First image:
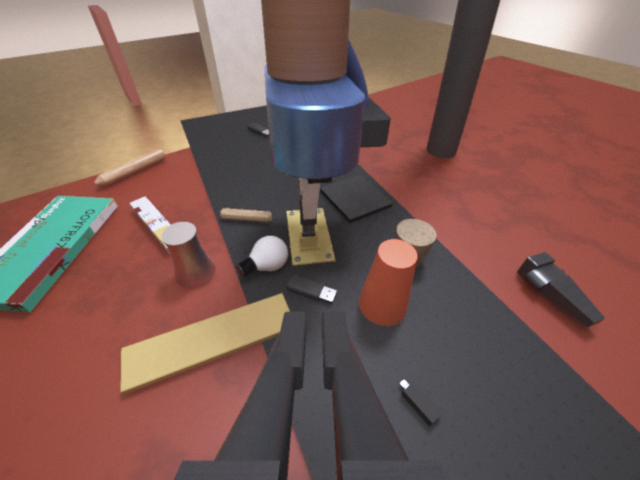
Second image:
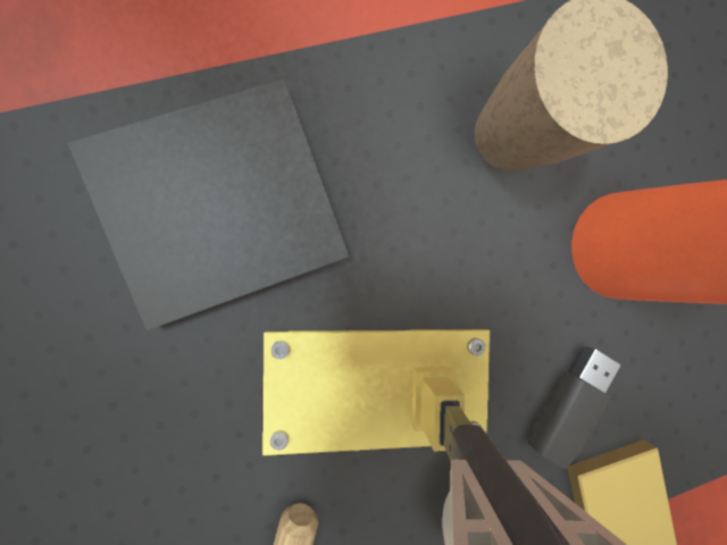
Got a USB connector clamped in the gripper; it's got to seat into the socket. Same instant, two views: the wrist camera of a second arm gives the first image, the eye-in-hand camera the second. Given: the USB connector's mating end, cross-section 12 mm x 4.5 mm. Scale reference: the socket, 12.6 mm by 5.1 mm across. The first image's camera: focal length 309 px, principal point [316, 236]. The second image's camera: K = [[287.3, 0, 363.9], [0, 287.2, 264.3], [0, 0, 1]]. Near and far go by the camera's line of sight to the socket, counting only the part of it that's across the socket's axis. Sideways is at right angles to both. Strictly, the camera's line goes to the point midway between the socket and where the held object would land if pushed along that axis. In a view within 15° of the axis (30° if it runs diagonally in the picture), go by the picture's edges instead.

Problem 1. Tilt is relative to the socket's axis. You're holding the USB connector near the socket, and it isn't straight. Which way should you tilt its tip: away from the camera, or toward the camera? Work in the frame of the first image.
away

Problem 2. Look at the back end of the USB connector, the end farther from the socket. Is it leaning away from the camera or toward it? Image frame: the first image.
Away

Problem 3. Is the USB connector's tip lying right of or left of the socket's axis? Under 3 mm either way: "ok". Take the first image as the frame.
ok
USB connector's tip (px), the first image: [308, 233]
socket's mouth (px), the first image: [308, 234]
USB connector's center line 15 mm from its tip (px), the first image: [308, 220]
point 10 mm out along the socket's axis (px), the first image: [308, 226]
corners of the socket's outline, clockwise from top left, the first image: [301, 233], [314, 232], [315, 235], [302, 236]
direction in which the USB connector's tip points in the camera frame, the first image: [-0.01, 0.77, 0.63]
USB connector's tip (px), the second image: [452, 426]
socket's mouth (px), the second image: [449, 423]
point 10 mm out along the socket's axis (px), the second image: [465, 444]
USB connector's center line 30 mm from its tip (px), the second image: [503, 520]
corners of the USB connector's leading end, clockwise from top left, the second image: [444, 406], [460, 406], [459, 447], [444, 447]
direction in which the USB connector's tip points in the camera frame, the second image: [-0.01, -0.01, 1.00]
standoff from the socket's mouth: 1.9 mm
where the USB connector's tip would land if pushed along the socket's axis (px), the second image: [449, 422]
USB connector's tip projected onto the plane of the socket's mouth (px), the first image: [308, 234]
